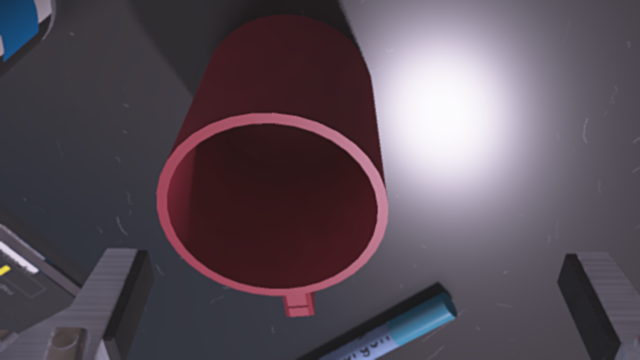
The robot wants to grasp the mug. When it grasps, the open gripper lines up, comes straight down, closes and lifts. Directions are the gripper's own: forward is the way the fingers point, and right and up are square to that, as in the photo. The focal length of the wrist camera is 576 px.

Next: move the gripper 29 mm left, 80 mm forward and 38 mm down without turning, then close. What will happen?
It's held firmly, and lifts cleanly.

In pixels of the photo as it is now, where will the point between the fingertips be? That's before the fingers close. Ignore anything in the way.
[270, 192]

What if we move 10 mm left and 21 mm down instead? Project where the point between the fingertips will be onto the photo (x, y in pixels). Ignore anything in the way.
[311, 325]
